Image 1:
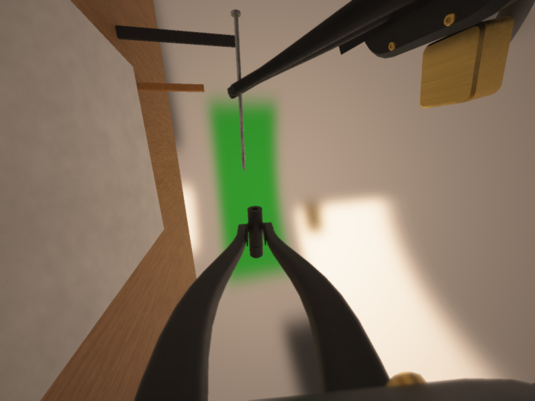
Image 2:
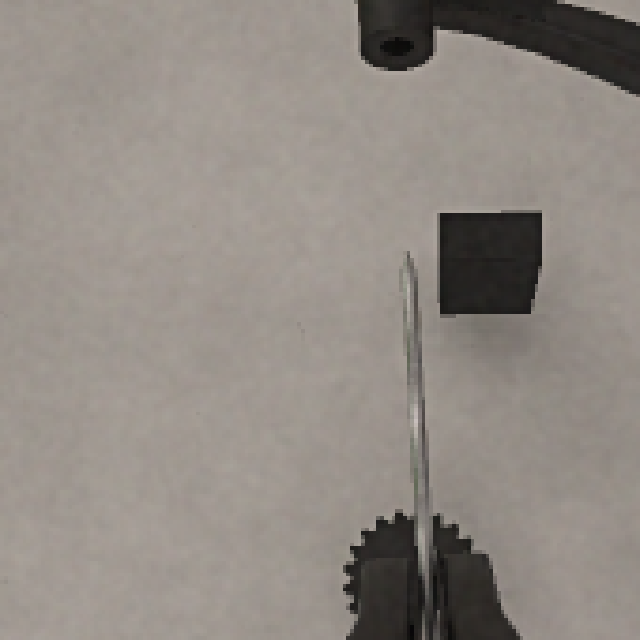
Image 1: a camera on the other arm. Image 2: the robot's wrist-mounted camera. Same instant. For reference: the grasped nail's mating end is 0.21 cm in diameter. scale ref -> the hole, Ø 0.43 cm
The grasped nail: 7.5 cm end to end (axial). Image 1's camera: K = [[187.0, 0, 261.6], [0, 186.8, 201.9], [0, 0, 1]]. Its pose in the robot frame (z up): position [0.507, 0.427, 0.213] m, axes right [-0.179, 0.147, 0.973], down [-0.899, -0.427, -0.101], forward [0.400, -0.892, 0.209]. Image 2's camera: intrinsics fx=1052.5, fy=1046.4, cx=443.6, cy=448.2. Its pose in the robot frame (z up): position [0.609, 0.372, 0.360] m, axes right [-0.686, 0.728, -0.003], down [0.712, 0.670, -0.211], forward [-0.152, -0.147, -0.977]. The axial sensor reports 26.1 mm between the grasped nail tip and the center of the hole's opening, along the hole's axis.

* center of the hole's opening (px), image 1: x=254, y=208
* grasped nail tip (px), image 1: x=244, y=171
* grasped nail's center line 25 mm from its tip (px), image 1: x=241, y=128
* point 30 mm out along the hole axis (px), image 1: x=253, y=164
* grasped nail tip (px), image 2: x=407, y=250
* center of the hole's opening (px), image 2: x=397, y=49
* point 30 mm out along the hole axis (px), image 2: x=407, y=260
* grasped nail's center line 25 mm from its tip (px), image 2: x=418, y=432
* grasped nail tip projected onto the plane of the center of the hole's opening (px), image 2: x=398, y=74
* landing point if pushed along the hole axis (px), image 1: x=246, y=209
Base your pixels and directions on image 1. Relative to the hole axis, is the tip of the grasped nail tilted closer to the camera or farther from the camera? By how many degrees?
1° farther
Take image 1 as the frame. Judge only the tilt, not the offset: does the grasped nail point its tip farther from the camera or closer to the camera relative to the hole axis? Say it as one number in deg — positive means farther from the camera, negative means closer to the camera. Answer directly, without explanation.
1
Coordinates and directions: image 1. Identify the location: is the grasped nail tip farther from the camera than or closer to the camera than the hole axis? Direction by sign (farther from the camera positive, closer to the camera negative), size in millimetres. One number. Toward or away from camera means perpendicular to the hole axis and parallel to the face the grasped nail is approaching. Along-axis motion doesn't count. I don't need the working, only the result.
-0.9
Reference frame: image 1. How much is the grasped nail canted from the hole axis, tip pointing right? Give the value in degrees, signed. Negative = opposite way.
0
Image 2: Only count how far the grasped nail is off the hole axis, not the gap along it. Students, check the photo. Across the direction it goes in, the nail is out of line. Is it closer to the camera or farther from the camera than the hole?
Farther
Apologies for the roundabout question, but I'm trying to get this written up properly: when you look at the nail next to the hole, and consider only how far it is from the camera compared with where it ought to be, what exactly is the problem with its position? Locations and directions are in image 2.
It's too far from the camera
